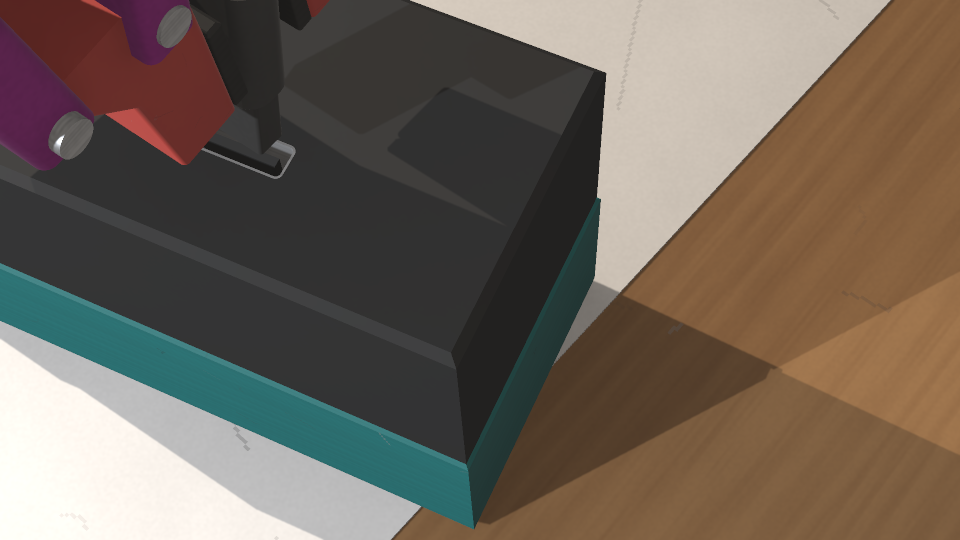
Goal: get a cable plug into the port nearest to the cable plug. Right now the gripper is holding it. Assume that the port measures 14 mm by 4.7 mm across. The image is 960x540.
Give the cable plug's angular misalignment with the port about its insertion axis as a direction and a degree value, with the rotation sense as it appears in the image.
clockwise 11 deg
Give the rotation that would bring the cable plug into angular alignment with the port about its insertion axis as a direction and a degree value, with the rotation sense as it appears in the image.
anticlockwise 11 deg
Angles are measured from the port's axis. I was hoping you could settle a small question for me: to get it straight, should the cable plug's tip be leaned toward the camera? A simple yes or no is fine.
No
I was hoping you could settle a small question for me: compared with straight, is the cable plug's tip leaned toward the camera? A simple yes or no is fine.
Yes
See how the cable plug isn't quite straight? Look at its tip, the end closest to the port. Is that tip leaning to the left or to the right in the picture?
Left
